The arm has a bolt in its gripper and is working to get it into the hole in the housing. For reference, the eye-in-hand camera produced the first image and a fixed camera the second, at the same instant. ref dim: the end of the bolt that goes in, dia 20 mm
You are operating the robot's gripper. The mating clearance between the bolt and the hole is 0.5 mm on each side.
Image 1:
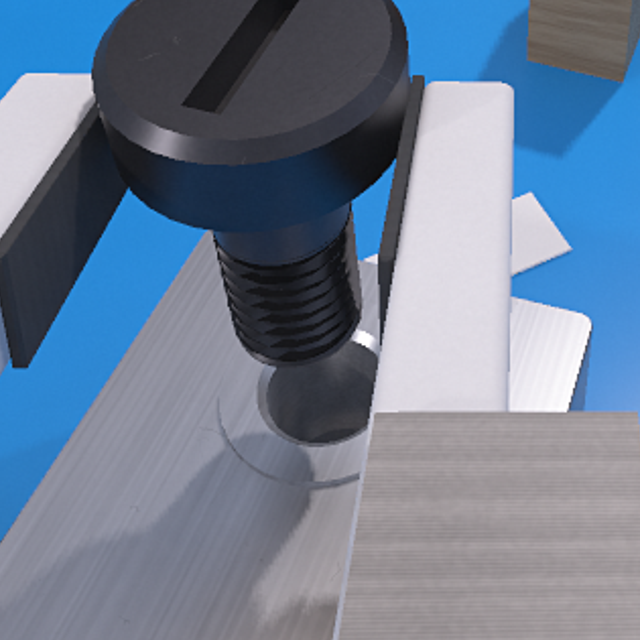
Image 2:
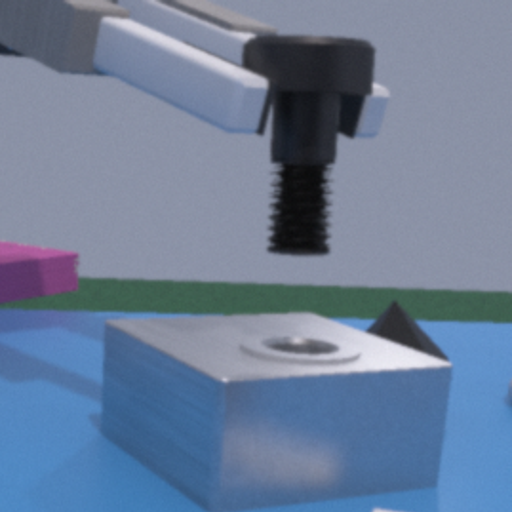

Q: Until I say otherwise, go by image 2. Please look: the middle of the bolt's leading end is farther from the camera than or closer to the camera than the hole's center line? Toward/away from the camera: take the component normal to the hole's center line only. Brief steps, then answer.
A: Image 2: bottom at (298, 252), hole at (300, 345)
Image 1: bottom at (299, 315), hole at (326, 383)
Let g be the gap along the axis, d the offset away from image 2's camera, and s the offset to the right in image 2
s ≈ -3.1 mm
In image 2 it looks 27.5 mm out along the axis: 0.98 g + 0.2 d = 27.5
In image 1 it looks -2.7 mm across the axis (right is positive): -0.89 d - 0.46 s = -2.7
Solving: g = 27.1 mm, d = 4.6 mm
Final answer: Farther
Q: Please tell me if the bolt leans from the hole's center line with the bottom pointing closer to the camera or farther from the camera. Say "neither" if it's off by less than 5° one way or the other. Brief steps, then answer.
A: If it were straight, the bolt would be seen about 83° from end-on
It's seen about 84° from end-on
Its tail end leans 84 - 83 = 1° farther from the camera, so its bottom points closer to the camera
Final answer: neither
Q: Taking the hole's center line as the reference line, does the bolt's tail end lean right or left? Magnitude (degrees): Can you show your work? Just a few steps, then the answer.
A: Bottom at (298, 252)
50 mm back along its center line: (307, 77)
If it were straight, that would be at (312, 77)
The difference has a component of 5.6 px left
At about 3.49 px/mm, that's 5.6 / 3.49 = 1.6 mm
Its tail end leans asin(1.6 / 50) = 2° that way, so its bottom points right
Final answer: Left, 2°
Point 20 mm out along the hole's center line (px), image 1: (317, 314)
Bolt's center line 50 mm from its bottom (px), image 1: (261, 93)
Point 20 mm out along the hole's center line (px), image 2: (306, 279)
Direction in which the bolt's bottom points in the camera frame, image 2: [-0.03, 0.96, 0.28]
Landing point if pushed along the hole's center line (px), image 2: (290, 341)
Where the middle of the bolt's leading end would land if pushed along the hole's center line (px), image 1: (314, 411)
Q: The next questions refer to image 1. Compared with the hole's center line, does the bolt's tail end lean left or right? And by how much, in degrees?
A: 0°
